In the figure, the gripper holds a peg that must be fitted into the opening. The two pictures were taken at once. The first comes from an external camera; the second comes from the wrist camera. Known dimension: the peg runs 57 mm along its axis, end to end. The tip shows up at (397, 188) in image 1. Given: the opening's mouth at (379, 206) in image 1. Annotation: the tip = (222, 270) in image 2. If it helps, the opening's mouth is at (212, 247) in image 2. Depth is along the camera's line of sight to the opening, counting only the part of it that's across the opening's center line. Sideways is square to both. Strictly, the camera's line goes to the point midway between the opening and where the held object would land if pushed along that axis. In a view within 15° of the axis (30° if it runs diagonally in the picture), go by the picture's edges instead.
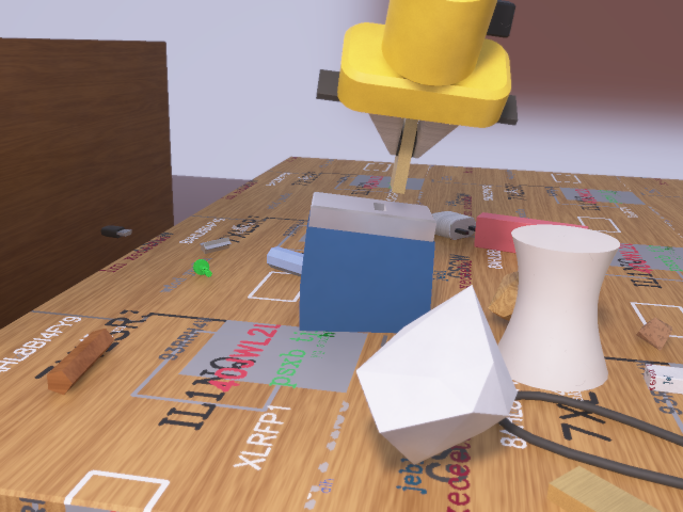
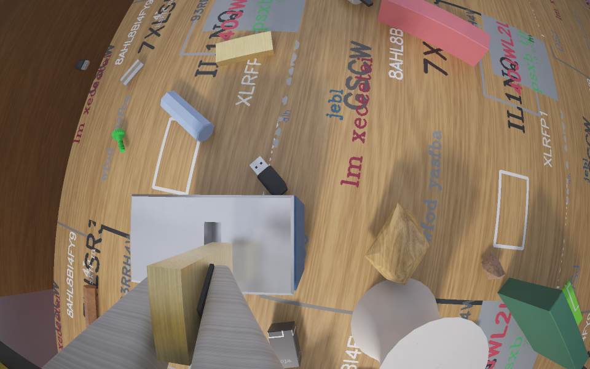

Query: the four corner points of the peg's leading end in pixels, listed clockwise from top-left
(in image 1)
(390, 184), (401, 185), (404, 193), (392, 192)
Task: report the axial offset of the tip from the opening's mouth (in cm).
1.68
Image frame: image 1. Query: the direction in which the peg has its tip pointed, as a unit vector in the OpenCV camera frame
[-0.16, 0.93, 0.32]
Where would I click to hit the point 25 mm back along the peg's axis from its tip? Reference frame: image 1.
(403, 155)
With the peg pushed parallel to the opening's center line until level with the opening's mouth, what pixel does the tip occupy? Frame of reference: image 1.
(393, 211)
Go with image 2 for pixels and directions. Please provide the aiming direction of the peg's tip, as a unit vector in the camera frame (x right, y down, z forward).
[-0.03, 0.11, 0.99]
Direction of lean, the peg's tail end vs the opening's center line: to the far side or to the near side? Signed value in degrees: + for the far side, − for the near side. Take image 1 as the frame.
-2
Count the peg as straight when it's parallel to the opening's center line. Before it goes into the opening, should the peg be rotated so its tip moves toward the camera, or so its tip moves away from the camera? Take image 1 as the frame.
It should be rotated so its tip moves toward the camera.
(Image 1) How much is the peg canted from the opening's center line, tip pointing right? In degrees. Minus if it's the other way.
-2
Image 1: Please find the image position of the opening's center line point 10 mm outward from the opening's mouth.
(381, 193)
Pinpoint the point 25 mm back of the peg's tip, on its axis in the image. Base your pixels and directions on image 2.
(206, 285)
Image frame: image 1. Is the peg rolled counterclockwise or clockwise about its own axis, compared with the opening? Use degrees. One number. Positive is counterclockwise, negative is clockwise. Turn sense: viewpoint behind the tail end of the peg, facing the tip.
0
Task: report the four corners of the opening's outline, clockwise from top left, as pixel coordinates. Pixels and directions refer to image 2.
(204, 221), (221, 222), (221, 272), (204, 271)
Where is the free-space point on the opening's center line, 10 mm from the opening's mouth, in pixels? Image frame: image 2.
(206, 248)
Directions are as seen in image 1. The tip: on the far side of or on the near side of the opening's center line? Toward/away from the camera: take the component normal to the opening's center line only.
near side
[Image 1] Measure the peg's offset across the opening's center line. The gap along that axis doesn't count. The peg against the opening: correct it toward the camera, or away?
away
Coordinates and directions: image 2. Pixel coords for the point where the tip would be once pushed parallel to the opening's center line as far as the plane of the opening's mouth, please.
(231, 265)
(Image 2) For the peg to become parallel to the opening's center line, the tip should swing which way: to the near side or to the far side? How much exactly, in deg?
1° to the near side
